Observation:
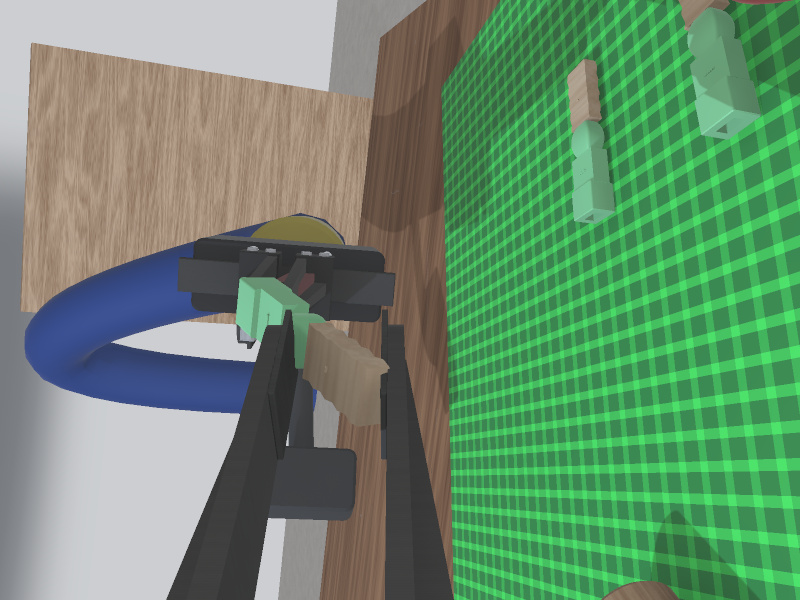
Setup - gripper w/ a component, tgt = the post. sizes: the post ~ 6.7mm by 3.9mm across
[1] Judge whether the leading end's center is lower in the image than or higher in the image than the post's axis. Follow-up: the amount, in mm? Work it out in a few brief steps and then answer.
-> Leading end at (255, 300), post at (246, 329)
Gap along the axis ≈ 5.7 mm
Pushed straight on, it lands at (259, 297)
Its miss has a component of 31.7 px up in the image
Scale that way ≈ 3.6 px/mm
Offset = 31.7 / 3.6 = 8.8 mm
Answer: Higher, 8.8 mm

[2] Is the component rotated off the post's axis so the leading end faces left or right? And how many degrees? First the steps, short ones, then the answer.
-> Leading end at (255, 300)
50 mm back along its center line: (342, 370)
If it were straight, that would be at (202, 331)
The difference has a component of 130.7 px right
At about 5.02 px/mm, that's 130.7 / 5.02 = 26.0 mm
Its back end leans asin(26.0 / 50) = 31° that way, so its leading end points left
Answer: Left, 31 degrees

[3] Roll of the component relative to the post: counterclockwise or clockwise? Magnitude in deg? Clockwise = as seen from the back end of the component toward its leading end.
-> Clockwise, 2 degrees

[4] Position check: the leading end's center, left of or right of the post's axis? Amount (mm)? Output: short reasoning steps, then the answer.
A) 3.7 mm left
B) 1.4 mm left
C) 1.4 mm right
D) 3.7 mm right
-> Leading end at (255, 300), post at (246, 329)
Gap along the axis ≈ 5.7 mm
Pushed straight on, it lands at (259, 297)
Its miss has a component of 13.5 px right
Scale that way ≈ 3.64 px/mm
Offset = 13.5 / 3.64 = 3.7 mm
Answer: D

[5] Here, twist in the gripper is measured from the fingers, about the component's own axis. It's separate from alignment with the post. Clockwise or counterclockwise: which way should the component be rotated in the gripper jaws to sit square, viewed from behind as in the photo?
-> Counterclockwise

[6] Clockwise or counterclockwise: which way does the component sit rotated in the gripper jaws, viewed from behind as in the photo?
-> Clockwise

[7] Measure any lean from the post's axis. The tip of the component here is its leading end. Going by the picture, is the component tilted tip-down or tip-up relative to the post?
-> tip-up

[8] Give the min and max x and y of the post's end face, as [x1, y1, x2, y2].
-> [241, 319, 252, 339]

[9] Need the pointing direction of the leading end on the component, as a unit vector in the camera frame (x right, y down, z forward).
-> [-0.53, -0.29, 0.80]

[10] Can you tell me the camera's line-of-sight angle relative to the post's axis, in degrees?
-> 15 degrees
